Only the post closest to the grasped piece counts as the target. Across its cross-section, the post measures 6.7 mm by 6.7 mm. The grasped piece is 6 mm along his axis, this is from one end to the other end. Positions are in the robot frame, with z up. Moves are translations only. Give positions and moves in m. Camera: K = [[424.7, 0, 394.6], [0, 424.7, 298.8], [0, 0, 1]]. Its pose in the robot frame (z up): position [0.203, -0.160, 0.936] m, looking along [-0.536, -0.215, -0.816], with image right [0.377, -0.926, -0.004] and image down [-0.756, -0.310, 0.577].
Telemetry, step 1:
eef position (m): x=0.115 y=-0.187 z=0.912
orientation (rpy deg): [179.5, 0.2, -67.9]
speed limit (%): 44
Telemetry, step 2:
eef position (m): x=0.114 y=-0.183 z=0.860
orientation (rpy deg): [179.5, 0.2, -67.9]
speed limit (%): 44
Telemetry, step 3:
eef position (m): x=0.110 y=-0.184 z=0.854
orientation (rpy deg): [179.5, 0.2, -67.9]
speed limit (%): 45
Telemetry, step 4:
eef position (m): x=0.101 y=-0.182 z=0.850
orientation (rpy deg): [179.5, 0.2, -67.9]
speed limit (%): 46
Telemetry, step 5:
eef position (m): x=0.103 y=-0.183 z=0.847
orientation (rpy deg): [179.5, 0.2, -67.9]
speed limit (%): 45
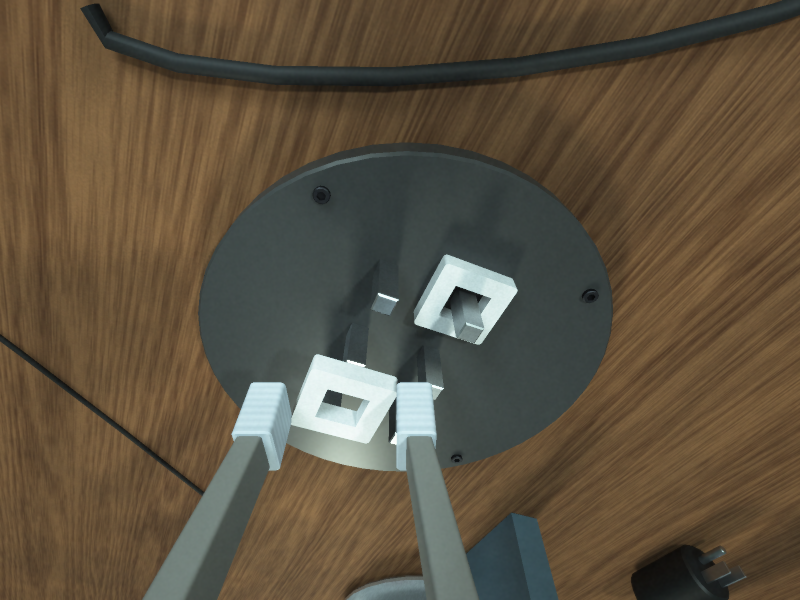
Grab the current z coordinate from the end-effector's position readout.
0.847 m
